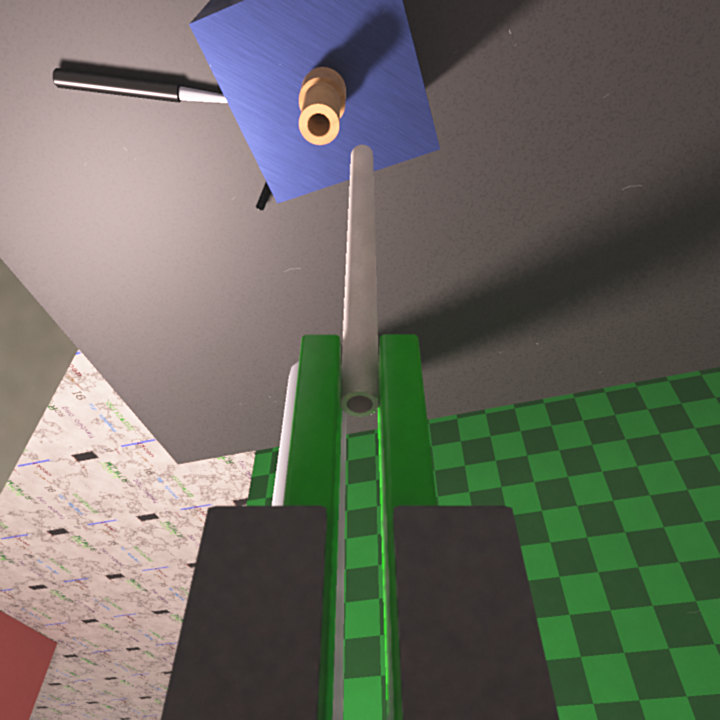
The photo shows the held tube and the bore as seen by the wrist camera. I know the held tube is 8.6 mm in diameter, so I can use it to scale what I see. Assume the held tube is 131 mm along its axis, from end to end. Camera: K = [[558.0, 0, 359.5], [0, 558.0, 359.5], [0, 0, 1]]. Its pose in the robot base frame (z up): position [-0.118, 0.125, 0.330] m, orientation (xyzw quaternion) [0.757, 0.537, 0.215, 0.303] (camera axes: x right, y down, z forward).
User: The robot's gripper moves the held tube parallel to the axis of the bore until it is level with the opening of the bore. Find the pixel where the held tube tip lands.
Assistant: [362, 146]
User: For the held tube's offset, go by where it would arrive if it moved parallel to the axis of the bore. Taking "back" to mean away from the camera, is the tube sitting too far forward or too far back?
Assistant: too far back
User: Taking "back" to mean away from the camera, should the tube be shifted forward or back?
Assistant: forward
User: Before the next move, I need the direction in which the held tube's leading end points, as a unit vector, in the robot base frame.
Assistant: [0.01, 0.00, -1.00]
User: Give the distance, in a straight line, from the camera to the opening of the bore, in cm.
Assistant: 23.7 cm
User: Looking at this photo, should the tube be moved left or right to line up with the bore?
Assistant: It should be moved left.
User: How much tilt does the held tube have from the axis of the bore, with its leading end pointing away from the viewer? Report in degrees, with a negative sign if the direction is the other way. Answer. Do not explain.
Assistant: 1
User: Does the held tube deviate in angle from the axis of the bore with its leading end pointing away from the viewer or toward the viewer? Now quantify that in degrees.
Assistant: 1° away
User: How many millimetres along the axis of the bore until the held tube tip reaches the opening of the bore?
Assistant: 8.6 mm
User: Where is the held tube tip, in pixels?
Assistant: [362, 155]
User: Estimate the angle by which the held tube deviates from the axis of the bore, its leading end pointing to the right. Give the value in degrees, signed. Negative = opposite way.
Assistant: 0
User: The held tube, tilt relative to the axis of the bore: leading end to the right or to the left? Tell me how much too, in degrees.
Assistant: 0°
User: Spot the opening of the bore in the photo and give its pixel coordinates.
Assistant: [319, 124]
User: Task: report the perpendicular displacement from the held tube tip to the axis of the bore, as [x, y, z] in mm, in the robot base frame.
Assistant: [-13.6, -13.1, 0.0]
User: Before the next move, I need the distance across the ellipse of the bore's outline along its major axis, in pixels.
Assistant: 24
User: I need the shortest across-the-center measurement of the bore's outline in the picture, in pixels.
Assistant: 22
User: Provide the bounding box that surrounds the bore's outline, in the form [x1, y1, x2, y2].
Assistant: [307, 113, 330, 136]
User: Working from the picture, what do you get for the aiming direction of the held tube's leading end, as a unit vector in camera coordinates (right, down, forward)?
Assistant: [0.01, -0.68, 0.73]
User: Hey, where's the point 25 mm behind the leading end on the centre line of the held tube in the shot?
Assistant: [361, 184]
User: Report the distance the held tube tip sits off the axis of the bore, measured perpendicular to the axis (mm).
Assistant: 18.9
